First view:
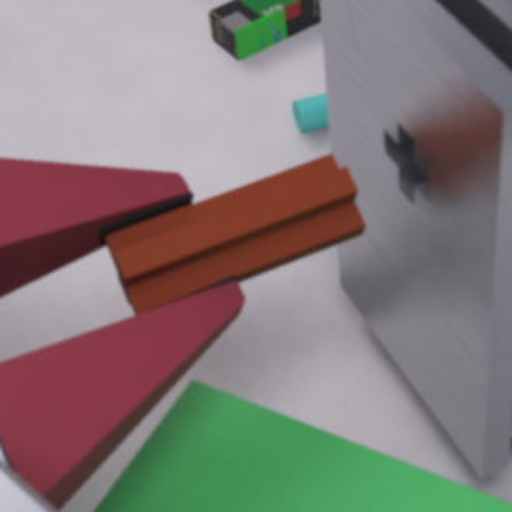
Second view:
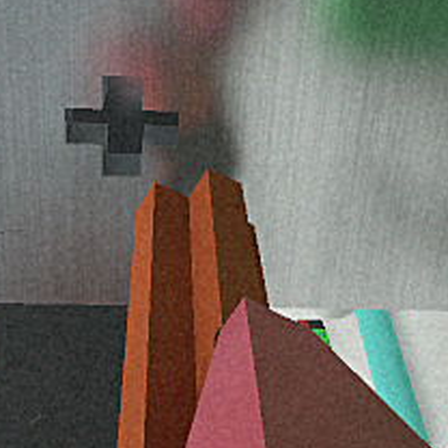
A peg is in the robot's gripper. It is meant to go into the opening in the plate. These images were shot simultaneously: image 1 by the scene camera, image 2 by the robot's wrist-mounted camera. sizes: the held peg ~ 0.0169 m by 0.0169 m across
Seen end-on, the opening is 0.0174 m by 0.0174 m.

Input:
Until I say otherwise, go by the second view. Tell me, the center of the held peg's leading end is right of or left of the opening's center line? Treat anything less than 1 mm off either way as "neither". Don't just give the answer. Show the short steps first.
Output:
Tip at (196, 218), opening at (122, 127)
Gap along the axis ≈ 8.2 mm
Pushed straight in, it lands at (195, 185)
Its miss has a component of 78.6 px right
Scale that way ≈ 6.36 px/mm
Offset = 78.6 / 6.36 = 12.4 mm
So: right
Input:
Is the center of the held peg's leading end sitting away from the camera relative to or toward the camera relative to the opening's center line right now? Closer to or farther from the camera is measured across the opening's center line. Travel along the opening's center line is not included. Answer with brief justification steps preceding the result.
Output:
The second view: tip at (196, 218), opening at (122, 127)
The first view: tip at (347, 194), opening at (406, 165)
Let g be the gap along the axis, d the offset away from the second view's camera, and s the offset to the right in the second view
s ≈ 12.4 mm
In the second view it looks 10.8 mm out along the axis: 0.49 g + 0.86 d - 0.11 s = 10.8
In the first view it looks 13.3 mm out along the axis: 0.93 g + 0.24 d + 0.28 s = 13.3
Solving: g = 8.1 mm, d = 9.5 mm
So: away
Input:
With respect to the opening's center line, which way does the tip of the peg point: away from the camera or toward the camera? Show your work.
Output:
If it were straight, the peg would be seen about 37° from end-on
It's seen about 40° from end-on
Its rear end leans 40 - 37 = 3° away from the camera, so its tip points toward the camera
So: toward
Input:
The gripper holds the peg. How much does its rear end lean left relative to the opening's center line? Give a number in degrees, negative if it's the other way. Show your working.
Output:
Tip at (196, 218)
20 mm back along its center line: (202, 332)
If it were straight, that would be at (197, 325)
The difference has a component of 5.8 px right
At about 8.47 px/mm, that's 5.8 / 8.47 = 0.7 mm
Its rear end leans asin(0.7 / 20) = 2° that way, so its tip points left
So: -2
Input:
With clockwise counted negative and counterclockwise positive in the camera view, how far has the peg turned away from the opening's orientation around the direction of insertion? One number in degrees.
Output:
-27°
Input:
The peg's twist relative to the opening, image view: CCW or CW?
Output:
CW
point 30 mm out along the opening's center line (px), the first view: (265, 220)
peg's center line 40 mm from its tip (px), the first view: (161, 264)
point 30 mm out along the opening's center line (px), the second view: (92, 264)
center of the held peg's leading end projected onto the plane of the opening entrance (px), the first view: (382, 180)
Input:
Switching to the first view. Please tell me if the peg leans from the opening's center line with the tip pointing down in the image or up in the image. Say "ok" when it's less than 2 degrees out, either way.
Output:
ok
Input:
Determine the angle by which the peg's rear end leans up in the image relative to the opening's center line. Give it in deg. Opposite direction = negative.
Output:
+1
